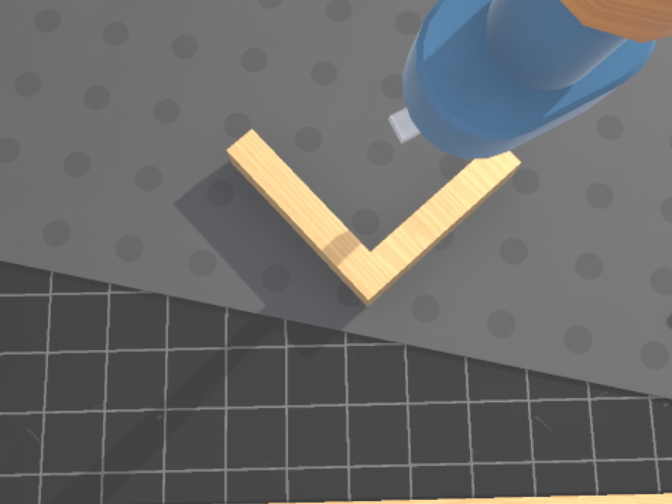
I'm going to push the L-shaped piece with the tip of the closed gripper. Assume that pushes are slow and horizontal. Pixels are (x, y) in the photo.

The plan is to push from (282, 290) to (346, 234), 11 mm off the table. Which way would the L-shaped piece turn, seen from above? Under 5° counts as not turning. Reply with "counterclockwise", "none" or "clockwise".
none
